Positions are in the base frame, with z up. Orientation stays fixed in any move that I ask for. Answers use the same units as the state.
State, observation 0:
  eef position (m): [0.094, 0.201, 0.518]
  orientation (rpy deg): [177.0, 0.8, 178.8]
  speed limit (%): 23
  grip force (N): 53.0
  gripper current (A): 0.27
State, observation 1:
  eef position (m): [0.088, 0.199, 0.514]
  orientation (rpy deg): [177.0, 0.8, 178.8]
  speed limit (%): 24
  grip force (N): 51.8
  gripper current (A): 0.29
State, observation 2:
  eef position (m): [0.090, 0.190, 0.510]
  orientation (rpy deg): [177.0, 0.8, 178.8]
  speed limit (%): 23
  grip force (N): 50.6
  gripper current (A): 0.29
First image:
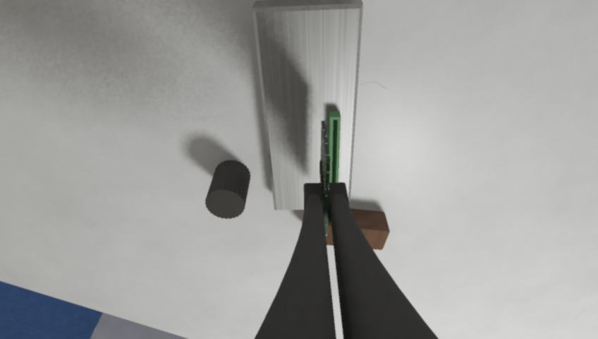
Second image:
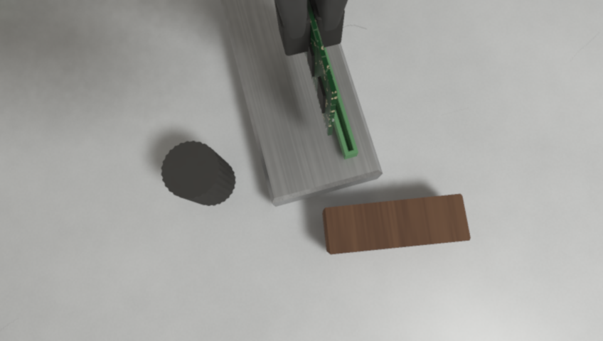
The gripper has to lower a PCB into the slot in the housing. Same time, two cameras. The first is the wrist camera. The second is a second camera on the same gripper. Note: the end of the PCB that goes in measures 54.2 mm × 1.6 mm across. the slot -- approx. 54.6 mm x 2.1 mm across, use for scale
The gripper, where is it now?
[0.090, 0.190, 0.510]
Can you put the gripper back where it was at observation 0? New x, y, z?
[0.094, 0.201, 0.518]
